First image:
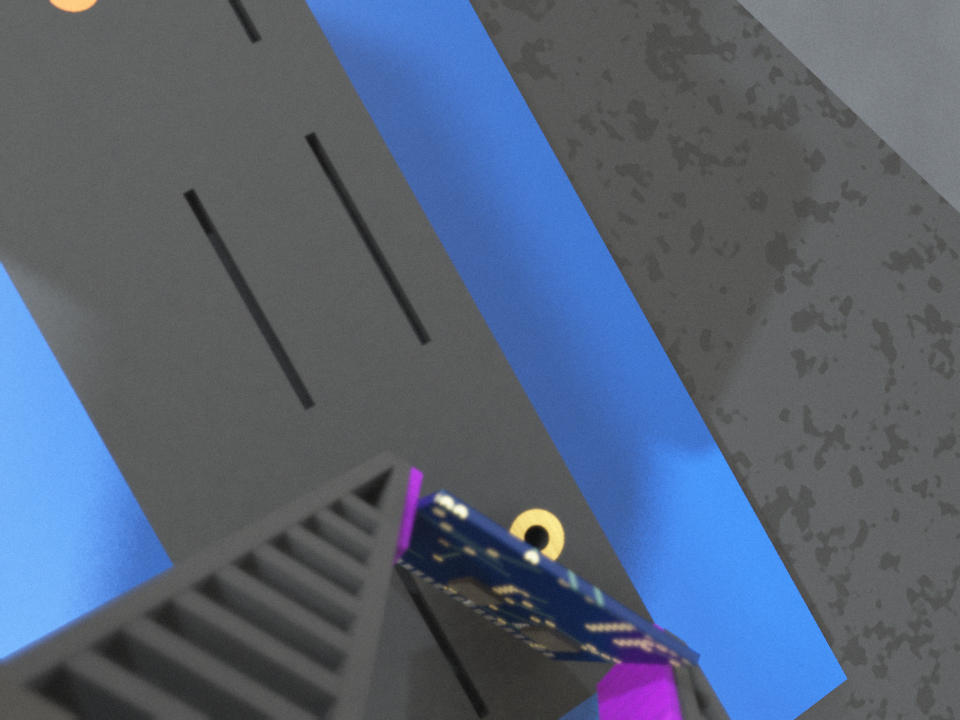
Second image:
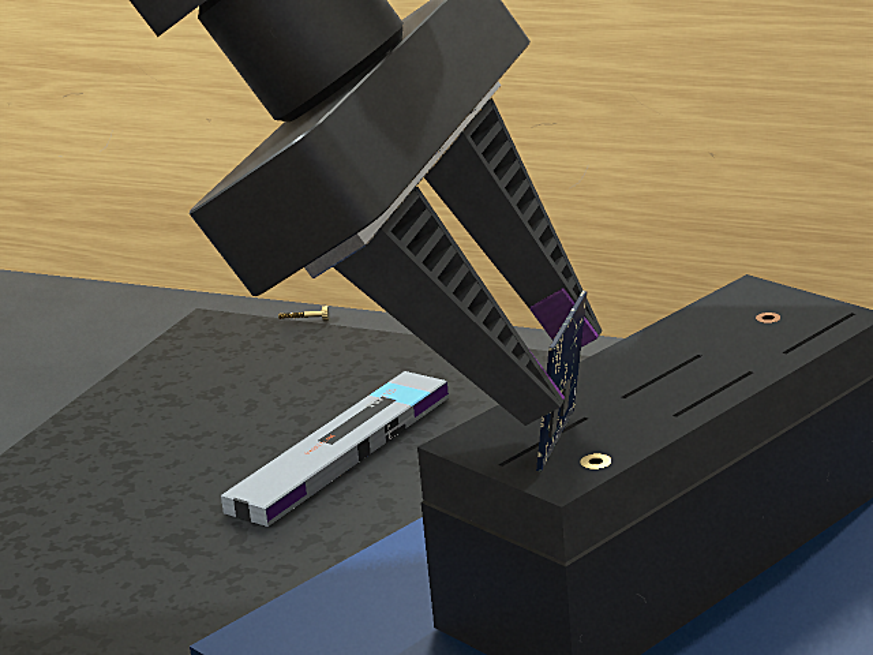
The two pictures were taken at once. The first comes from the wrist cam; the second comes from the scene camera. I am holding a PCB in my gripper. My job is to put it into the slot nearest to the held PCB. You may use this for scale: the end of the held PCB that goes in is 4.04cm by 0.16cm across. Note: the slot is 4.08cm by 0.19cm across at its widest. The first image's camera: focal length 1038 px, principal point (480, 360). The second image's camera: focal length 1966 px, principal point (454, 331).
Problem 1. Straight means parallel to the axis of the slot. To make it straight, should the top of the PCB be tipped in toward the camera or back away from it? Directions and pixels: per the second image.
It should be tipped 4 degrees back away from the camera.
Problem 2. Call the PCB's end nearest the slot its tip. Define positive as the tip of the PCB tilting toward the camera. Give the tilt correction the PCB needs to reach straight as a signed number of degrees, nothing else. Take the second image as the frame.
4
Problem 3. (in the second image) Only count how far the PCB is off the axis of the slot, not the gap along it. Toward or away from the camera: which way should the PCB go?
Away from the camera
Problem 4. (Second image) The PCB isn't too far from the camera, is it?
No, it isn't.
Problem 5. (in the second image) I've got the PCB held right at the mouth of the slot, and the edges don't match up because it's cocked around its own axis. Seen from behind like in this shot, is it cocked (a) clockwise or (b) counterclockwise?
b
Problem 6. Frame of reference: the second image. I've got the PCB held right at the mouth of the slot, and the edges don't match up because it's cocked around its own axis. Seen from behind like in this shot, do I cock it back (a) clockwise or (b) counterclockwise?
a
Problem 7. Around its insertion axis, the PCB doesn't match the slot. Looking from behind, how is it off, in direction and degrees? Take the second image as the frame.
Counter-clockwise by 28°
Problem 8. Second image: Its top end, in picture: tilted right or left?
right
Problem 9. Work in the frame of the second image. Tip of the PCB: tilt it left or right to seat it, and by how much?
Right by 9°
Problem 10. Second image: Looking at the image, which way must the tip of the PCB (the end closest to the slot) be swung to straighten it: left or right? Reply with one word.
right
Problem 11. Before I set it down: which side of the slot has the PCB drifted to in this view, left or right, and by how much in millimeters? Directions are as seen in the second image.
Right, 4 millimeters
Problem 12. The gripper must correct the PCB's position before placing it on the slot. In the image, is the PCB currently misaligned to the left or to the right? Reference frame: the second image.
To the right
